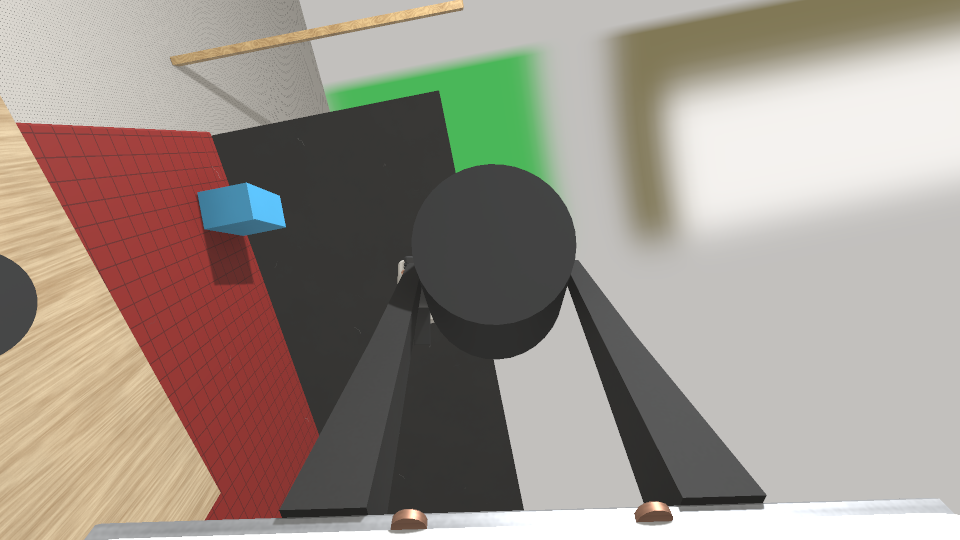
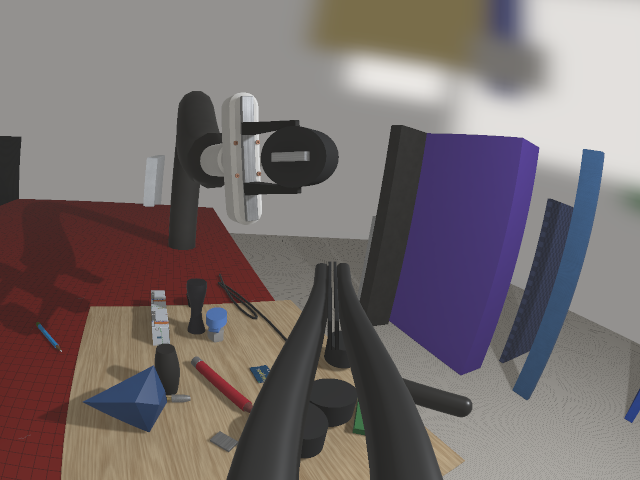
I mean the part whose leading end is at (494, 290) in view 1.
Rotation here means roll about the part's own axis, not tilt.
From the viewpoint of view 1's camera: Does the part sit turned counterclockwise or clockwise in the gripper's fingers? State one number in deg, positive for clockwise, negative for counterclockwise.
0
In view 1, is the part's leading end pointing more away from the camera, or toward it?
Away
